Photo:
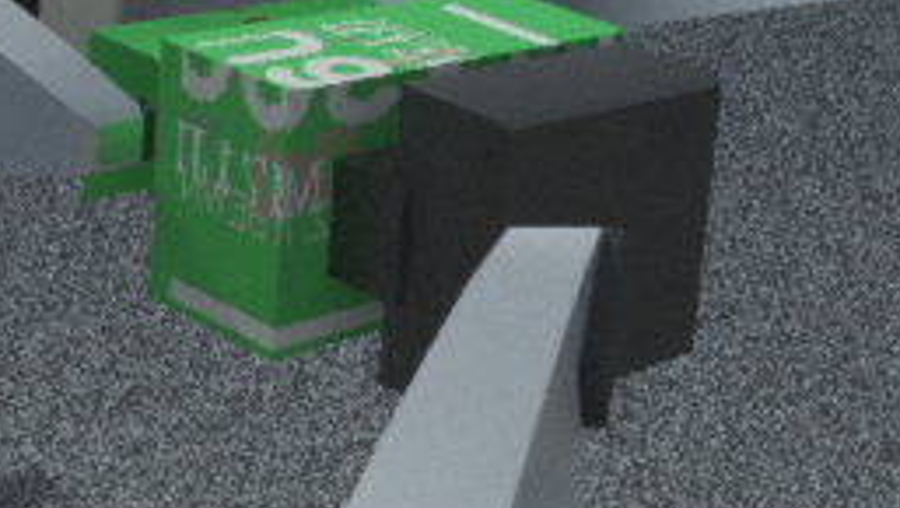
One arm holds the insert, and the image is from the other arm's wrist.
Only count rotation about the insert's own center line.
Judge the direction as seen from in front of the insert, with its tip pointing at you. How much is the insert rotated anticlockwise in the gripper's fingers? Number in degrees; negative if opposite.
0

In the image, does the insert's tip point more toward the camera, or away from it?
toward
